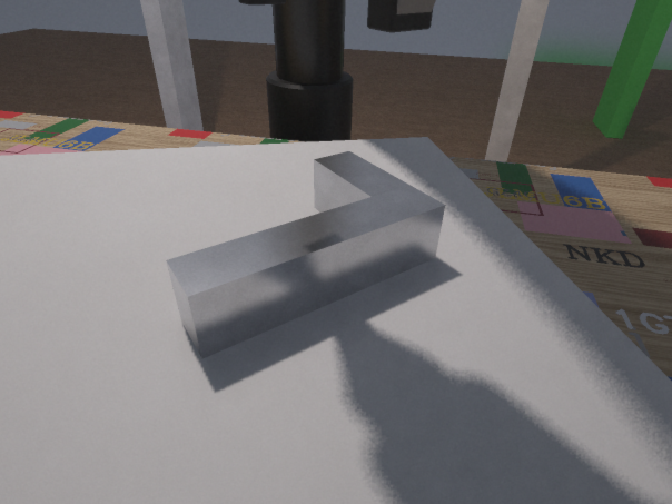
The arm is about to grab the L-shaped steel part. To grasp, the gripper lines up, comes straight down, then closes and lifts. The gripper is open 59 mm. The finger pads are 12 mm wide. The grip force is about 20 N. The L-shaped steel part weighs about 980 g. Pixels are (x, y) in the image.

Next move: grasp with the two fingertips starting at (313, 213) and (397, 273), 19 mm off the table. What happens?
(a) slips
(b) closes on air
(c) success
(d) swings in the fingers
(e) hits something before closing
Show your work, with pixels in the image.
Way in: clear.
The fingers overlap it by 11 mm from their tips.
Width at the pads: 24 mm
Once gripped, the pads press on it head-on.
Weight: about 980 g
Center of mass: (334, 237), 12 mm horizontally from the middle of where it's gripped
The pads can hold that.
Answer: c
